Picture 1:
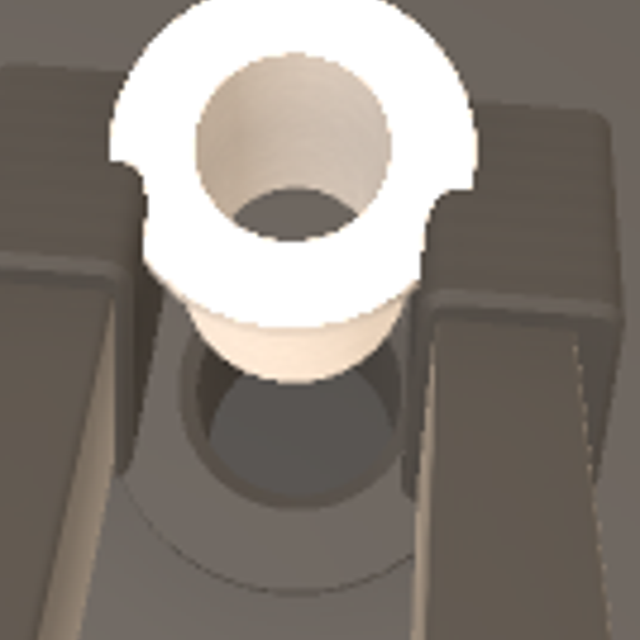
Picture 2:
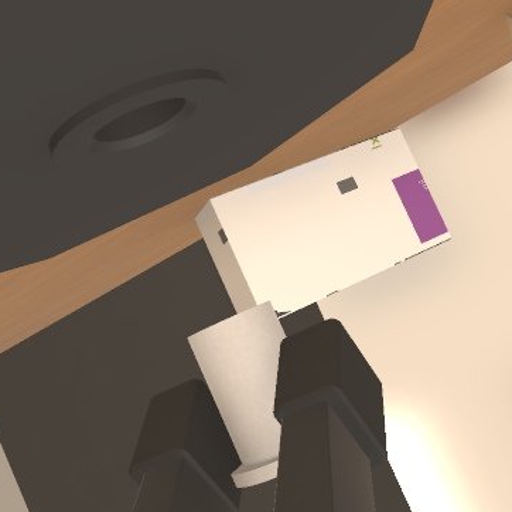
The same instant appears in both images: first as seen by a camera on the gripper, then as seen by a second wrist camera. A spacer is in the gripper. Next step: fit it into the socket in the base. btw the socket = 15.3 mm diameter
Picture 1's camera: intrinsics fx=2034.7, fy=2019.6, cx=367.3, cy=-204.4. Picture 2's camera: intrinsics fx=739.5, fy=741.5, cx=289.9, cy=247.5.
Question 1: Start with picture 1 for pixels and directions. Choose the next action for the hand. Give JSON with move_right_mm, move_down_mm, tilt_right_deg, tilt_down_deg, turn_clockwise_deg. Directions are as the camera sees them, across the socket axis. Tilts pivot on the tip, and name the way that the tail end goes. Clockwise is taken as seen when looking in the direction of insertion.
{"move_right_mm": 0.0, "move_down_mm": -0.2, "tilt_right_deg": 0, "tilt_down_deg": 0, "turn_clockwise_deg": 0}
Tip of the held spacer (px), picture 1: (295, 267)
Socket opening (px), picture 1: (299, 385)
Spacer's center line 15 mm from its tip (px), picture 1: (293, 190)
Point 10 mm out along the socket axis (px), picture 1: (298, 353)
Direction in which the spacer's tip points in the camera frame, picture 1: [-0.03, 0.48, 0.88]
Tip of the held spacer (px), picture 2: (228, 318)
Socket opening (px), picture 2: (143, 126)
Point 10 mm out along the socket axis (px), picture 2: (169, 184)
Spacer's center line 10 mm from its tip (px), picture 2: (255, 380)
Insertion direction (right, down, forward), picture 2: [-0.41, -0.91, 0.07]
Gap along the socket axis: 32 mm
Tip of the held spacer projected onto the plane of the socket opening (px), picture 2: (142, 126)
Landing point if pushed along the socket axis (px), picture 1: (298, 387)
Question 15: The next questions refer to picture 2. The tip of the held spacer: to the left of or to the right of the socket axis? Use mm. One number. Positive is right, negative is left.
0
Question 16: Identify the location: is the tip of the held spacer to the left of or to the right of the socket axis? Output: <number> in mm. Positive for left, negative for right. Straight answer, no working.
0
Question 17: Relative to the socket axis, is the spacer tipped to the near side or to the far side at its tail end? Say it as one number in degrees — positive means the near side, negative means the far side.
0
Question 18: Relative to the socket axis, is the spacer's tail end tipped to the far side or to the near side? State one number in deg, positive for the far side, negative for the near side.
0
